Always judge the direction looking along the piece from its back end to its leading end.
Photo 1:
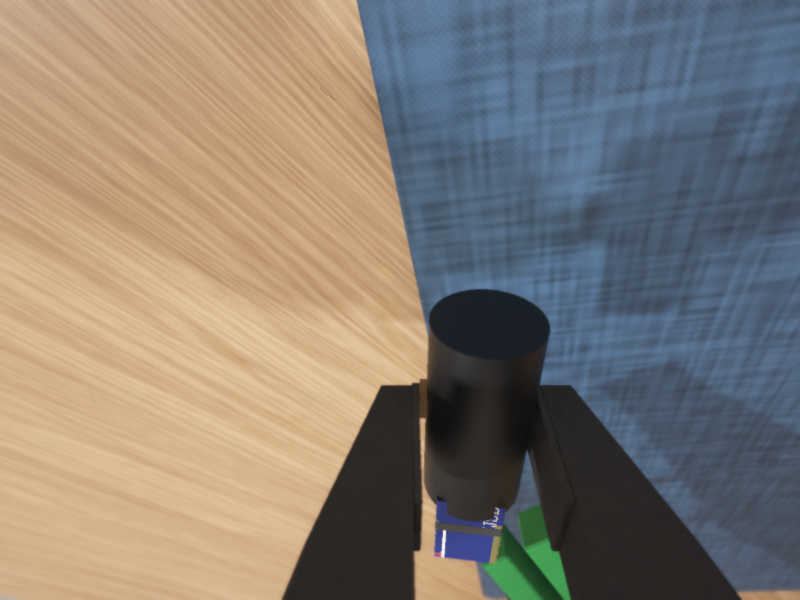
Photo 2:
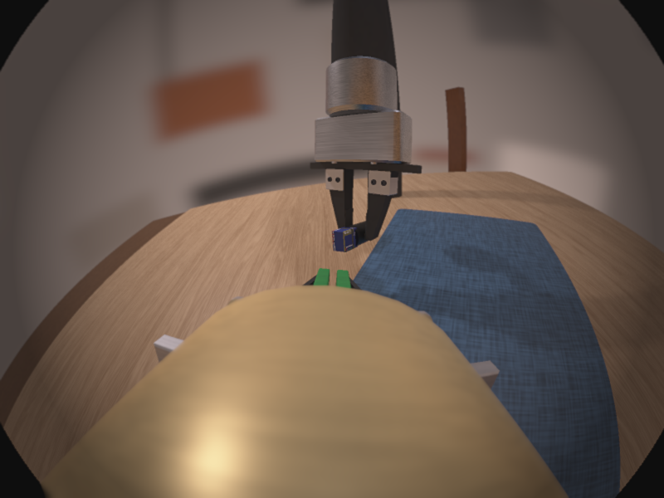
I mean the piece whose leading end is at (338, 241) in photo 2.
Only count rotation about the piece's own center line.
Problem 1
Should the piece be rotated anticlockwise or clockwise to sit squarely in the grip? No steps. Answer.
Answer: anticlockwise
